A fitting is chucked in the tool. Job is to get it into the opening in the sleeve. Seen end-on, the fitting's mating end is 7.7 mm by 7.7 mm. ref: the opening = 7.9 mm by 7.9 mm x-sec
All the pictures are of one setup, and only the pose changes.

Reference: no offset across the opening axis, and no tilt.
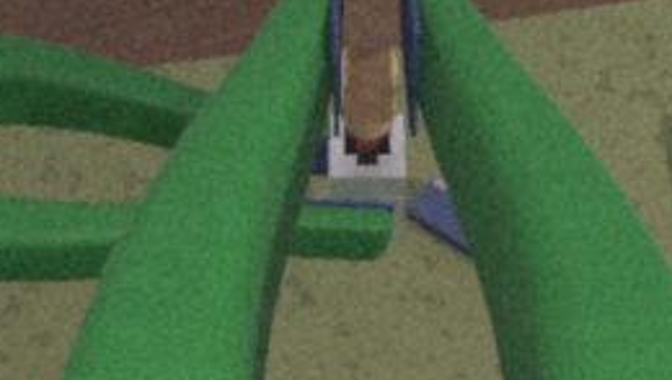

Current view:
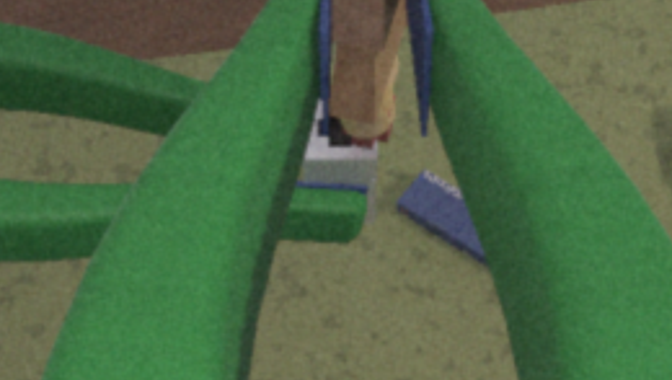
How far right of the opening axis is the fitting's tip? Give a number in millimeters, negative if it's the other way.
4.6

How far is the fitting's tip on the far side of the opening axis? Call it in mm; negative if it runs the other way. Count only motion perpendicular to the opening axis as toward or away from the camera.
-3.5
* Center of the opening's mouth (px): (339, 127)
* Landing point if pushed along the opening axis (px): (367, 145)

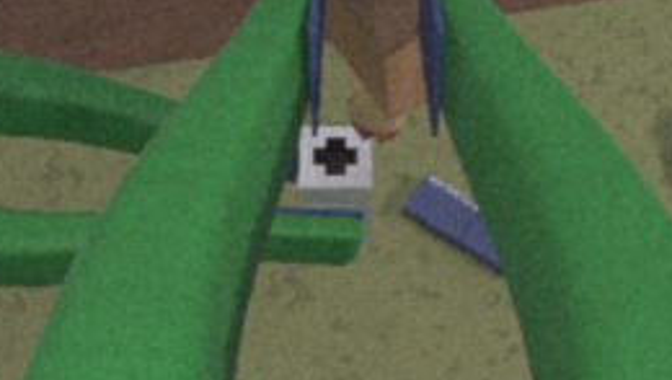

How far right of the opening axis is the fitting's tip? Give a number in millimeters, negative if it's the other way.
7.3

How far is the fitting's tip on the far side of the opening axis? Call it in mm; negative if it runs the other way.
-0.5
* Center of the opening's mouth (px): (335, 156)
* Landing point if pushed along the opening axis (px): (377, 157)

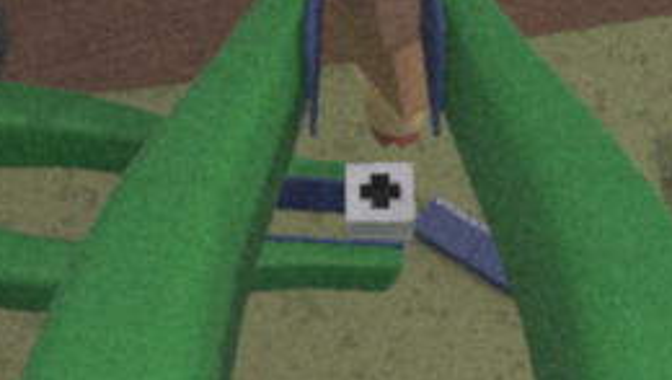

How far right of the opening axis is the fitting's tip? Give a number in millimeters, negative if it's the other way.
2.3

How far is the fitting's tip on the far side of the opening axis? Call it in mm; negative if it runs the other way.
-2.0
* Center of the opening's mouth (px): (380, 191)
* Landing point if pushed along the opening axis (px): (391, 201)

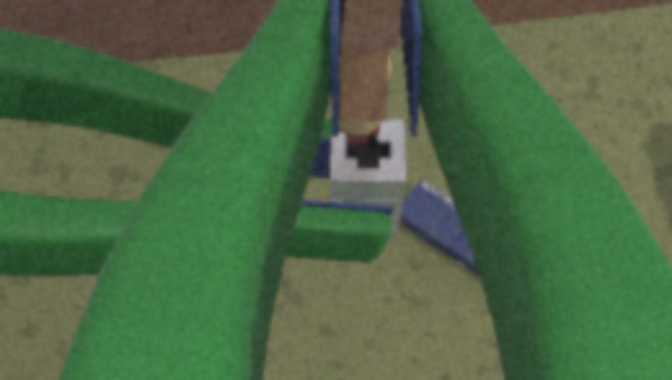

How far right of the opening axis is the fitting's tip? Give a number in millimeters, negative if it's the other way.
-2.4

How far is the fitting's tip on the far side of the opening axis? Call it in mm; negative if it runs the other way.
0.2
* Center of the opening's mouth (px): (368, 149)
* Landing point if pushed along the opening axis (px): (354, 147)

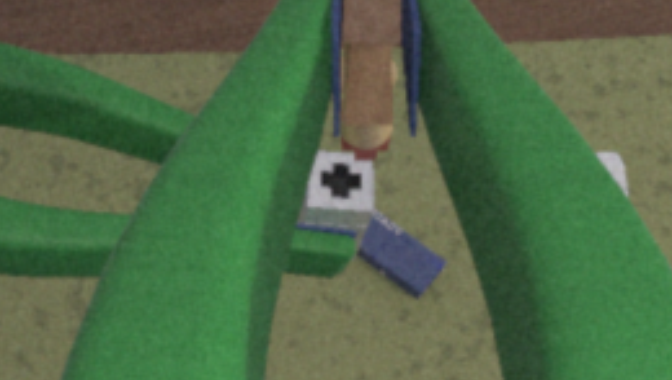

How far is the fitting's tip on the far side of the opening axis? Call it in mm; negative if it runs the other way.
-8.6
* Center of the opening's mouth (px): (341, 180)
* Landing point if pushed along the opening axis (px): (339, 220)

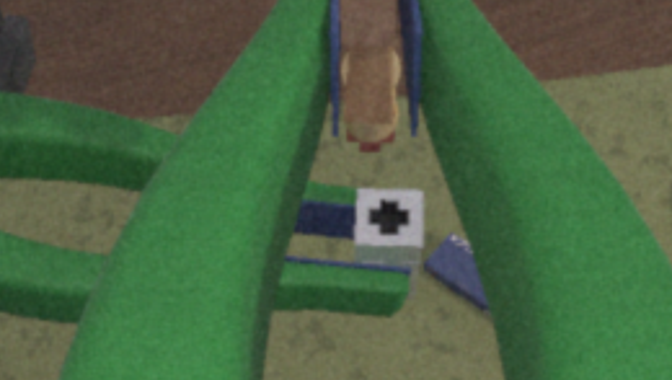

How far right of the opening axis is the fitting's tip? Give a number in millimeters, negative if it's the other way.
-3.8

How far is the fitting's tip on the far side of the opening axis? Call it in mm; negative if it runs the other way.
-1.8
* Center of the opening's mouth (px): (389, 217)
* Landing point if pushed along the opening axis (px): (368, 224)

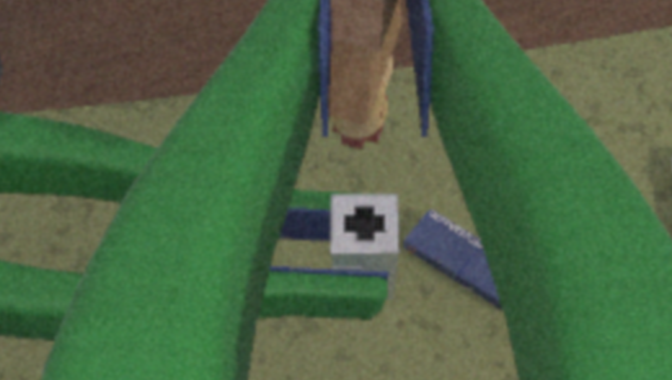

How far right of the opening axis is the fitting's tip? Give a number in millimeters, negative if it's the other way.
-1.3

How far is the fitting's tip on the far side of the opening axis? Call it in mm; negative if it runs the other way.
2.2
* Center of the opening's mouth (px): (364, 223)
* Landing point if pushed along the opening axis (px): (357, 213)
